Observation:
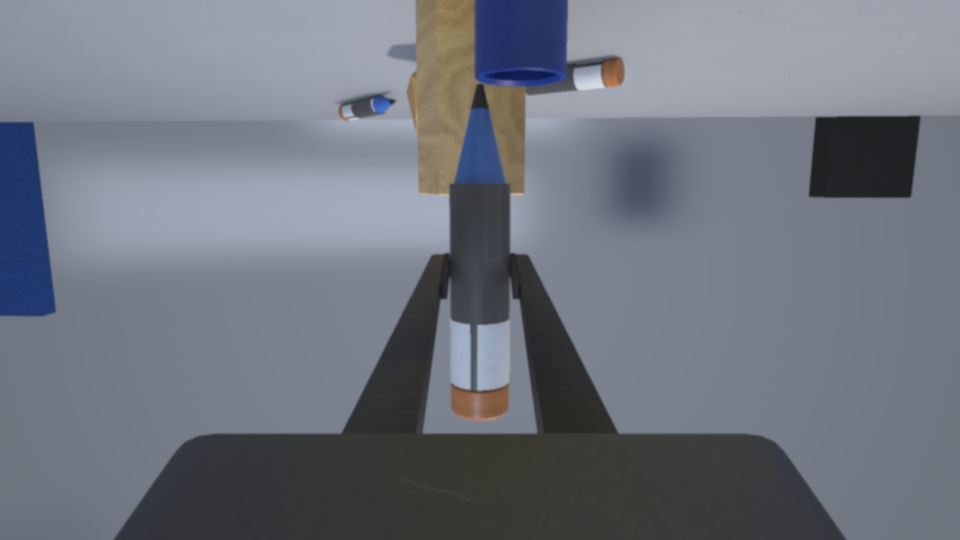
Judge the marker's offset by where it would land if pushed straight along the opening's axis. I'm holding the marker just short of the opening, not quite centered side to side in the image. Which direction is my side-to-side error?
Leftward.

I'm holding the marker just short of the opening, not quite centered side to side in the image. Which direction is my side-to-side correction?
Rightward.

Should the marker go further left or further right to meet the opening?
right
